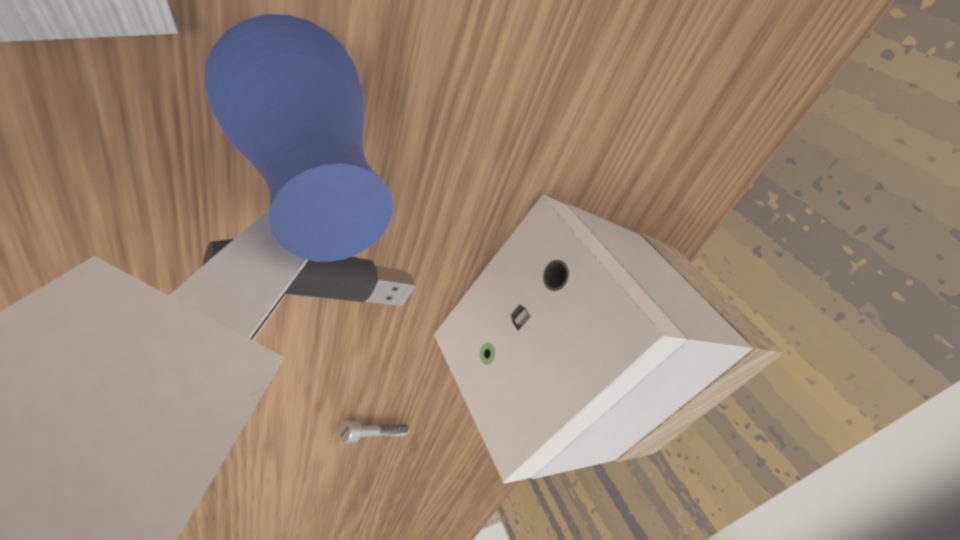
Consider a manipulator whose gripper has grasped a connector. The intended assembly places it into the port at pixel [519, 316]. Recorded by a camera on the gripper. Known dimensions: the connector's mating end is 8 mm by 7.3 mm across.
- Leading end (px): (405, 286)
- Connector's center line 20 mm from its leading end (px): (338, 277)
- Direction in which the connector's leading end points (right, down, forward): [0.73, 0.14, 0.67]
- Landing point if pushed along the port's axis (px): (538, 308)

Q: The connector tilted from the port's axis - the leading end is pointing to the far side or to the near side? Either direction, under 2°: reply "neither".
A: neither

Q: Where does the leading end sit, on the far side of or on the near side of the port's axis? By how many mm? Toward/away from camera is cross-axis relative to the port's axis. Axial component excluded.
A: 8.6 mm to the near side

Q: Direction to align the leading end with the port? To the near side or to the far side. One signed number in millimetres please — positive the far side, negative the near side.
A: 8.6
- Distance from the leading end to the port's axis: 9.5 mm
